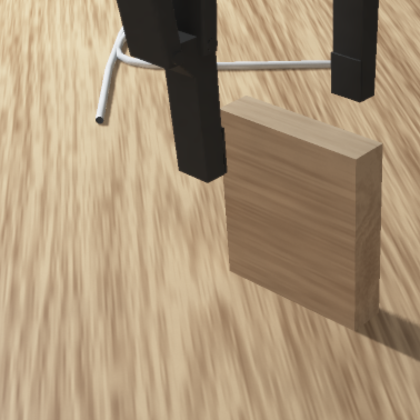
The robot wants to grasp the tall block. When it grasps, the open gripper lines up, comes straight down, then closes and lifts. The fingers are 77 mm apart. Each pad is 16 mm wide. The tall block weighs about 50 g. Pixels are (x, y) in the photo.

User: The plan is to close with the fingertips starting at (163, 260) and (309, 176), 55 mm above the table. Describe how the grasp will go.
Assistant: A finger hits the tall block on the way in.
